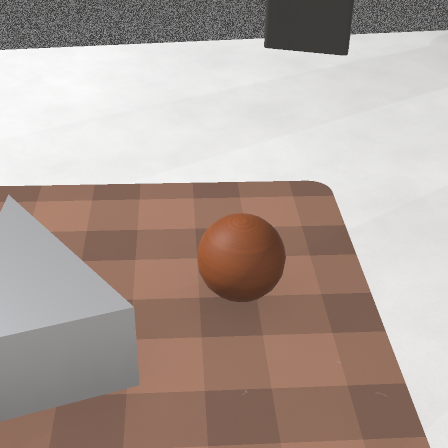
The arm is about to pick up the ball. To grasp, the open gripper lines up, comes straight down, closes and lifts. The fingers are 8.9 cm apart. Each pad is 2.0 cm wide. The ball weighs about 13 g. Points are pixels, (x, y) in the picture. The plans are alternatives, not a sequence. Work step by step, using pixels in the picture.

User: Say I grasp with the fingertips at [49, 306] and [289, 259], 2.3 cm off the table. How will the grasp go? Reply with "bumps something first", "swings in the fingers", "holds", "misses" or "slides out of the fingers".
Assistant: Way in: a finger hits the triangular solid steel block at [39, 261].
Answer: bumps something first

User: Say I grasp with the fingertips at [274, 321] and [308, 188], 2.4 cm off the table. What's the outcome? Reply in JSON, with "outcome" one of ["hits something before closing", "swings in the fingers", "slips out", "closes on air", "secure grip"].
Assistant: Way in: clear.
The fingers overlap it by 0.7 cm from their tips.
They meet a corner or a slope.
That's too steep for friction to hold.
Answer: {"outcome": "slips out"}

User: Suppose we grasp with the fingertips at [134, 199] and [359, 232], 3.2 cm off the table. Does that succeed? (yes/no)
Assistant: Way in: clear.
The fingers overlap it by 0.2 cm from their tips.
They meet a corner or a slope.
That's too steep for friction to hold.
Answer: no
